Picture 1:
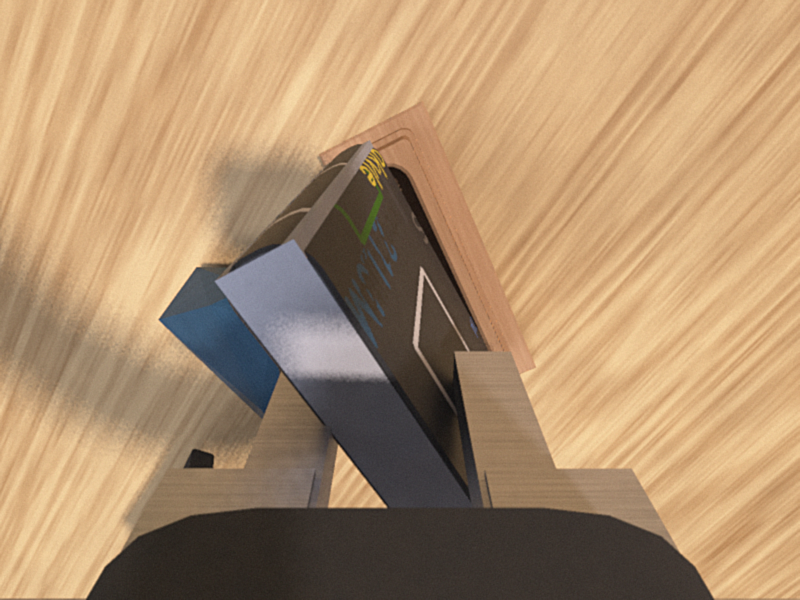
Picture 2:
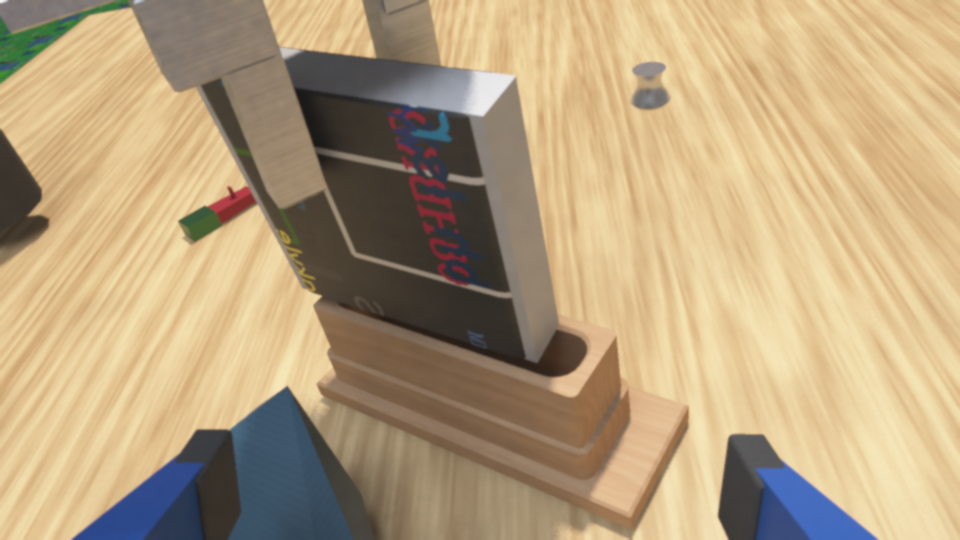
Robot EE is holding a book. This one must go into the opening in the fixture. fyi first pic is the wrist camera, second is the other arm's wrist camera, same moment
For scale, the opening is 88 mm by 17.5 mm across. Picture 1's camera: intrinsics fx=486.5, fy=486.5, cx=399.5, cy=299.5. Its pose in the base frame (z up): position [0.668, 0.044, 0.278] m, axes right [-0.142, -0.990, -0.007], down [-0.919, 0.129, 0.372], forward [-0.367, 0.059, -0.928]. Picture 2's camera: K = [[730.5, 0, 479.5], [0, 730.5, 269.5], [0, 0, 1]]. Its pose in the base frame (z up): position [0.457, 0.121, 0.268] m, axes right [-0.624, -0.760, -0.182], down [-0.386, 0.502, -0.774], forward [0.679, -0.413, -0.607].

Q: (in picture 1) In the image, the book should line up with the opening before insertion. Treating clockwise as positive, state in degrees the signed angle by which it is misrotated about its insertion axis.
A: -3°
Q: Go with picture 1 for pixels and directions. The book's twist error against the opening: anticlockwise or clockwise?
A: The twist error is anticlockwise.
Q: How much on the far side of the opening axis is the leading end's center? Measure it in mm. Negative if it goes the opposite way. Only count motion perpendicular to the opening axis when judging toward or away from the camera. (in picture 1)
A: -9.4
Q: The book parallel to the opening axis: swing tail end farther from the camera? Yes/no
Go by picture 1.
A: no
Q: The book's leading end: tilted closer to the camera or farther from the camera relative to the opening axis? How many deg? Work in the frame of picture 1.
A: 5° closer
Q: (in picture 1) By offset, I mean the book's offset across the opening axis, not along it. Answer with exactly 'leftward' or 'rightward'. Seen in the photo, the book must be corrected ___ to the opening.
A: rightward
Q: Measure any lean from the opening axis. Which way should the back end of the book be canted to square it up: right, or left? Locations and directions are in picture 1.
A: It should be canted right.
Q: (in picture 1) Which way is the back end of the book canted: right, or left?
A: It's canted left.
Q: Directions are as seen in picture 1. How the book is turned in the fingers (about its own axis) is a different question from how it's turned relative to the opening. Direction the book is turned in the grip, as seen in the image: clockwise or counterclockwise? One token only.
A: counterclockwise
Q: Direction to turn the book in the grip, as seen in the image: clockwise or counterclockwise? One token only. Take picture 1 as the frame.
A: clockwise
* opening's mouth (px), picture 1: (432, 291)
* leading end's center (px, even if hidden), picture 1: (416, 270)
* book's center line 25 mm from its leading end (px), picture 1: (411, 306)
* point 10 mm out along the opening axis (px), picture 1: (434, 302)
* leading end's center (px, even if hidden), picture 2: (420, 304)
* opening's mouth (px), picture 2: (452, 318)
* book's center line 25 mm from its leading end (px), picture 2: (399, 246)
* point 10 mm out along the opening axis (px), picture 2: (445, 293)
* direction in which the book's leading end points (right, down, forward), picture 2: [0.19, 0.69, 0.70]
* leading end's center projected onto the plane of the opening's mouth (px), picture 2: (423, 312)
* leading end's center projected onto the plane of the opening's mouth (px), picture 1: (415, 266)
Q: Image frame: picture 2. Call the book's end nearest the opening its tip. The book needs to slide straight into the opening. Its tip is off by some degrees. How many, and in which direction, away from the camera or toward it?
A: 7 degrees, away from the camera.
